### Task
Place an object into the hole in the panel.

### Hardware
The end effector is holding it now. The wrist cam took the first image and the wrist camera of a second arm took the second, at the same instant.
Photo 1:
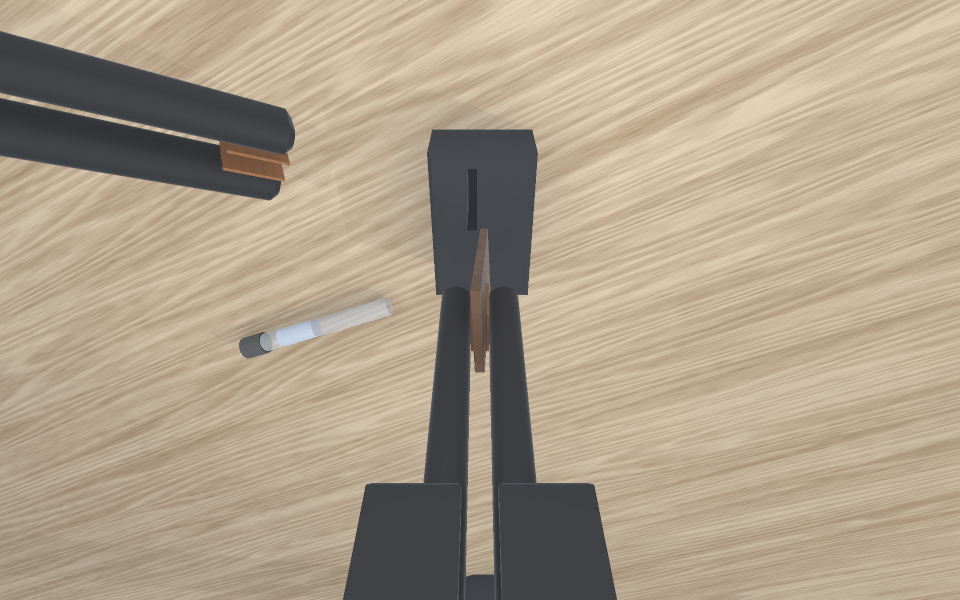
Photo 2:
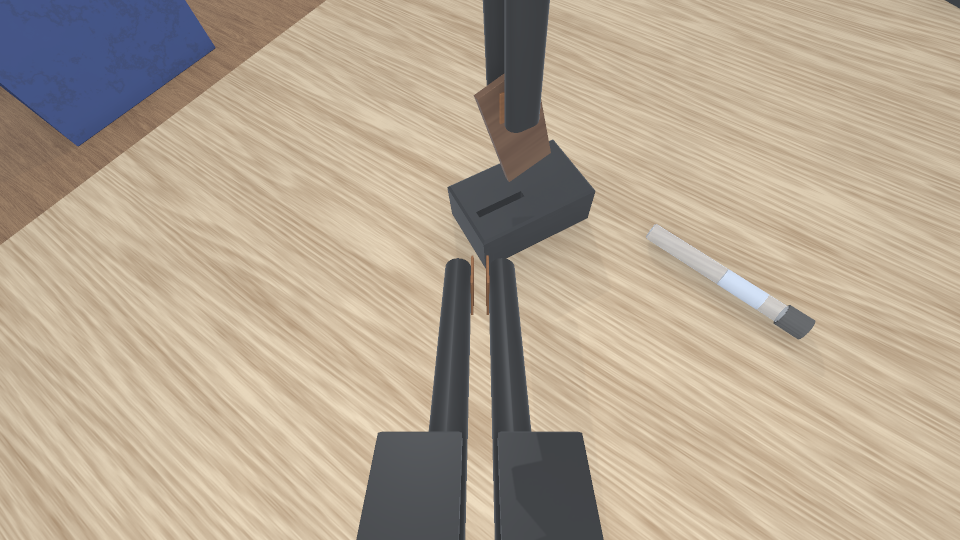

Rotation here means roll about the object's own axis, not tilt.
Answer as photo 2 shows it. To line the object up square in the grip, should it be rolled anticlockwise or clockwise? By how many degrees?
clockwise, 3 degrees

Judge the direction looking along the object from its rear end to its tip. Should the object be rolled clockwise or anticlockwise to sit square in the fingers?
clockwise

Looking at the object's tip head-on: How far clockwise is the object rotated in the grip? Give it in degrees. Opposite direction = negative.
3

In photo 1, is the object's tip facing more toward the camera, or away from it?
away
